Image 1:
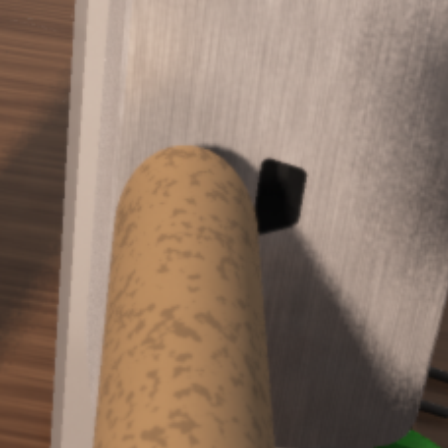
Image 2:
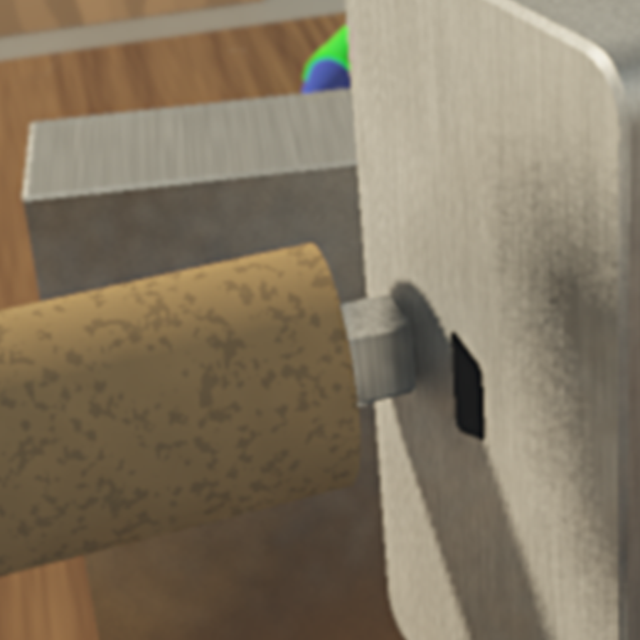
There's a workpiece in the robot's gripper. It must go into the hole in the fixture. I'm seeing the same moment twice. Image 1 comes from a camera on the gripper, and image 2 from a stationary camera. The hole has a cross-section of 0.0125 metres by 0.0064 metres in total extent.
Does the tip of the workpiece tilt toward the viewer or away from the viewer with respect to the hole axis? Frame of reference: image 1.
Away

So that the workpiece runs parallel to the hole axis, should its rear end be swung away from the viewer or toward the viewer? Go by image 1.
Away

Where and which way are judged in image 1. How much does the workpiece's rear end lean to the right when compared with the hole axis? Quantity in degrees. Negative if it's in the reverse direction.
-7

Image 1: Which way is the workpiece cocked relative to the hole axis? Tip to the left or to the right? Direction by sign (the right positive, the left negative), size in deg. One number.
7

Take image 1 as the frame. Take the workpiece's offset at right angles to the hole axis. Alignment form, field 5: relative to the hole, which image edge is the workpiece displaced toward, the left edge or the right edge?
Left edge

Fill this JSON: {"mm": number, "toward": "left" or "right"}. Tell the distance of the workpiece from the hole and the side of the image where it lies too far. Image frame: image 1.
{"mm": 12.8, "toward": "left"}

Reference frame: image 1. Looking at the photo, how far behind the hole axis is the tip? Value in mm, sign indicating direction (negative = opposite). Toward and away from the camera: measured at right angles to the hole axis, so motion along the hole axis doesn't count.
-3.6

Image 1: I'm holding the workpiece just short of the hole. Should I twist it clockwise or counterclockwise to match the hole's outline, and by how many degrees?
Clockwise, 7 degrees.

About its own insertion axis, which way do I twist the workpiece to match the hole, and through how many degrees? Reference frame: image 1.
Clockwise, through 7 degrees.
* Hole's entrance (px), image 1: [279, 197]
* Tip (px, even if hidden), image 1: [186, 204]
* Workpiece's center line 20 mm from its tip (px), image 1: [185, 288]
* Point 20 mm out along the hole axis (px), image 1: [308, 282]
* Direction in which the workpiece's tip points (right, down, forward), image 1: [0.01, -0.52, 0.85]
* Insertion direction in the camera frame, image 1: [-0.12, -0.54, 0.83]
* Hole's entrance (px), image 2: [468, 391]
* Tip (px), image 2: [404, 348]
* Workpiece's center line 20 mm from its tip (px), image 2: [237, 388]
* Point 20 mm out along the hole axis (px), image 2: [303, 449]
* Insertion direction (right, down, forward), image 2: [0.88, -0.28, 0.38]
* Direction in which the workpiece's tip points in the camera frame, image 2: [0.94, -0.21, 0.28]
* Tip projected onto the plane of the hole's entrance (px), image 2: [409, 347]
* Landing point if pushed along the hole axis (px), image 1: [185, 202]

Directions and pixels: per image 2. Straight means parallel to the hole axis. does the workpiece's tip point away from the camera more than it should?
no
